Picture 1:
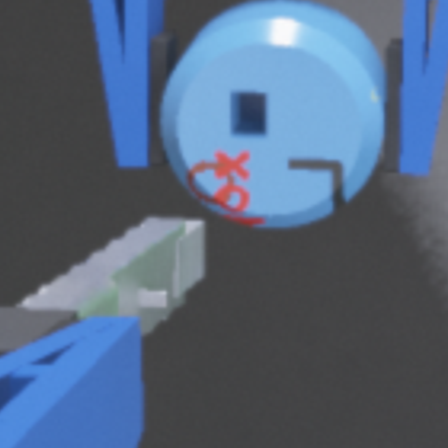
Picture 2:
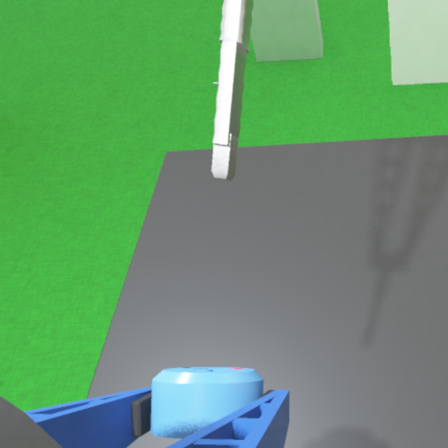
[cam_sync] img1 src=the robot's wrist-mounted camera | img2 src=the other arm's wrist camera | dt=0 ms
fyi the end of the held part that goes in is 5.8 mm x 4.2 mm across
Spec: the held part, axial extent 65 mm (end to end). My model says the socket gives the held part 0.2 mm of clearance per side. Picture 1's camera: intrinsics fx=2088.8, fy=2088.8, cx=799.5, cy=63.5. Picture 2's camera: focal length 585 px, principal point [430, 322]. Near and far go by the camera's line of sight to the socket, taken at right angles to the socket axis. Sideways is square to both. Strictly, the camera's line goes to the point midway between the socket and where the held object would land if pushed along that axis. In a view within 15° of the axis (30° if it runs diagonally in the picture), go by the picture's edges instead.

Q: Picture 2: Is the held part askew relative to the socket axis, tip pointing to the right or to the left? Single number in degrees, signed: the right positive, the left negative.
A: -3.3
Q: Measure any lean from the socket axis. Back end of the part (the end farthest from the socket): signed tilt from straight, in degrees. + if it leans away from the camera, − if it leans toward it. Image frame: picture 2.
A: -8.8°
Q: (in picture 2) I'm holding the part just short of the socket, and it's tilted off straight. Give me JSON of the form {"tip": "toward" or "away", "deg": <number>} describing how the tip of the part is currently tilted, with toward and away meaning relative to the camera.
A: {"tip": "away", "deg": 8.8}
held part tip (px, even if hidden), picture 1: [186, 245]
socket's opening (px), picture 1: [249, 115]
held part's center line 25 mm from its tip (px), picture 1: [115, 298]
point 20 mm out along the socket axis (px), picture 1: [227, 159]
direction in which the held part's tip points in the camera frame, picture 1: [-0.03, -0.11, 0.99]
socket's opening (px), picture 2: [217, 370]
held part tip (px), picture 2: [222, 179]
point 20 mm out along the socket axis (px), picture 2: [219, 295]
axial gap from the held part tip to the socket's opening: 51.0 mm
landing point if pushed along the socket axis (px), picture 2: [217, 370]
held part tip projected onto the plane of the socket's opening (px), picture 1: [248, 115]
